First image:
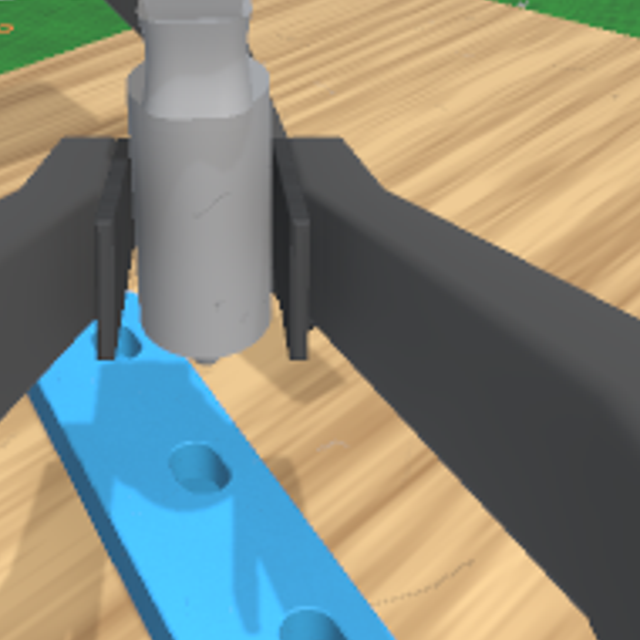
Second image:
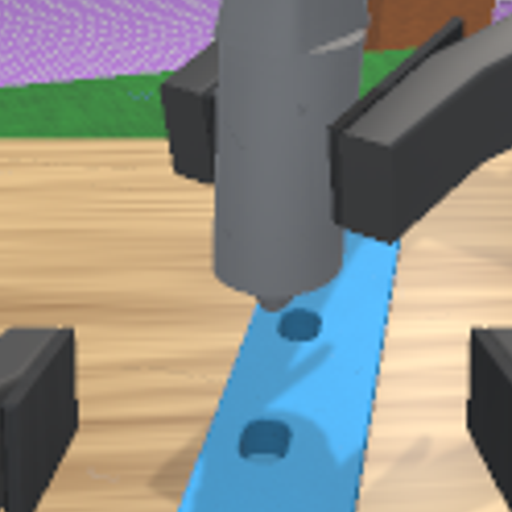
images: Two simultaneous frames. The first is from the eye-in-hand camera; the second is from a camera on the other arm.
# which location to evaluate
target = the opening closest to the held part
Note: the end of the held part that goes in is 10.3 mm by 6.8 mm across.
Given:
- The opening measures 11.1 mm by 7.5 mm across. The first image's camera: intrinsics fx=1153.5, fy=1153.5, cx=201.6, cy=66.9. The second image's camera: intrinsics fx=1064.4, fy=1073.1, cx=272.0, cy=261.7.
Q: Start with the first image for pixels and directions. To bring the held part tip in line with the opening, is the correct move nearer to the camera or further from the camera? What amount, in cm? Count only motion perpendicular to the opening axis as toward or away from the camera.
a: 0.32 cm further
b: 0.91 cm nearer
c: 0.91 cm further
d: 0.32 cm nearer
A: a

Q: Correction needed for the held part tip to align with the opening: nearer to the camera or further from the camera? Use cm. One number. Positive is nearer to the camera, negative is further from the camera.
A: -0.32

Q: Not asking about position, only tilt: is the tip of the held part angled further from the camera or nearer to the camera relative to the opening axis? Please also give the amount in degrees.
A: 0.0 degrees

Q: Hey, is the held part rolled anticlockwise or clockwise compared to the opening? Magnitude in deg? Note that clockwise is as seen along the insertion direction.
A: clockwise, 24.9 degrees

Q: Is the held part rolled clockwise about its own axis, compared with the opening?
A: yes

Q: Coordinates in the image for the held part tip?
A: (207, 353)

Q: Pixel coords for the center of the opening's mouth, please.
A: (199, 466)

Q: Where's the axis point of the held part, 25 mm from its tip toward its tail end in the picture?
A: (201, 195)

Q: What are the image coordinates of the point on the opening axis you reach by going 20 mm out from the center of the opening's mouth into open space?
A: (195, 355)

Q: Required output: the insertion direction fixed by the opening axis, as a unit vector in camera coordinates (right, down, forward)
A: [0.03, 0.92, 0.39]

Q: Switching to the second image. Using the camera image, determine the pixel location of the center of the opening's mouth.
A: (264, 440)

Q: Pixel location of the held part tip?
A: (275, 303)

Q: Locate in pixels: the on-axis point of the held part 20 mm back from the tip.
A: (283, 180)

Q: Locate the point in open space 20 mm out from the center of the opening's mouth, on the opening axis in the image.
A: (271, 331)

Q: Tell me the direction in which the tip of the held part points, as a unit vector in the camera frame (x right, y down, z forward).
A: [-0.06, 0.87, 0.48]

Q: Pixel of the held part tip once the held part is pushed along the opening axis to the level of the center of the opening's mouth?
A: (267, 425)

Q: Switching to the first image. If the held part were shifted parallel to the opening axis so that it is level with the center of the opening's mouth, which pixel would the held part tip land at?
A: (211, 481)
